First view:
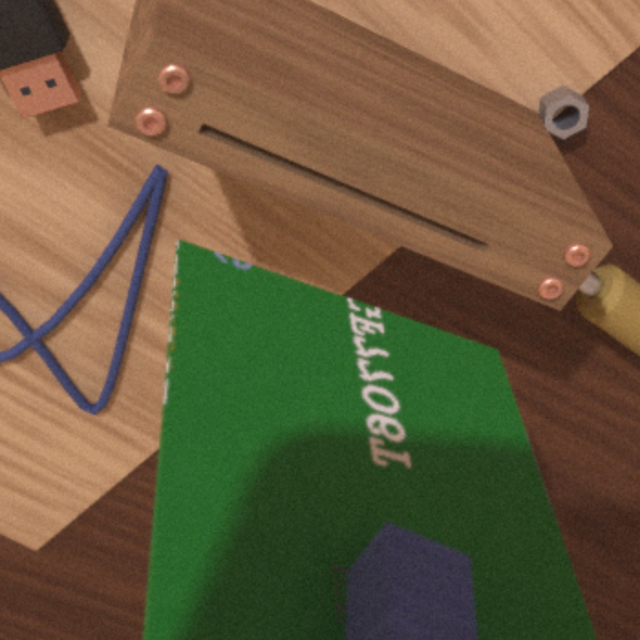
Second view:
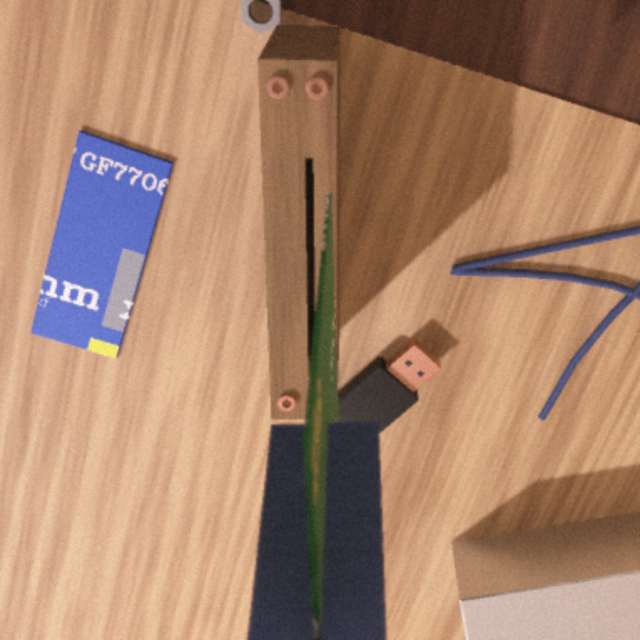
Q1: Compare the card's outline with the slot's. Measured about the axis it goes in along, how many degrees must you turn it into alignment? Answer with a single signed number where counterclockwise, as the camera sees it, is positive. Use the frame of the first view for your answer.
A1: -2 degrees
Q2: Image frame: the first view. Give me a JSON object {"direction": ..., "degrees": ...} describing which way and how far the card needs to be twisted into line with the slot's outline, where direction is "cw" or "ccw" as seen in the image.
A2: {"direction": "cw", "degrees": 2}
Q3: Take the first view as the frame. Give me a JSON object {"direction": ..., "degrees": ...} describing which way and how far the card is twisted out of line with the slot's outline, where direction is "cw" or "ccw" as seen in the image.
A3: {"direction": "ccw", "degrees": 2}
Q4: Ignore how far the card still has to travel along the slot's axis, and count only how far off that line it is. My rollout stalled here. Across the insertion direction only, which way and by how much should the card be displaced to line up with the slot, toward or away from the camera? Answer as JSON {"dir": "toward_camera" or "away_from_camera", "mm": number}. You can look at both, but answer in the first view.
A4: {"dir": "toward_camera", "mm": 4.4}
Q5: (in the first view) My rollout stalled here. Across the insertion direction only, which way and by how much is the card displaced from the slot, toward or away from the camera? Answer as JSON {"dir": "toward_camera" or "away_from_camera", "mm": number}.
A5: {"dir": "away_from_camera", "mm": 4.4}
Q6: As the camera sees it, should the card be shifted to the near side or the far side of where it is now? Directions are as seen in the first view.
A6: the near side
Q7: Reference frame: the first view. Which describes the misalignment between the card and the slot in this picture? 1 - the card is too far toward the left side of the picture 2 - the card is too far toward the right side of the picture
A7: 1
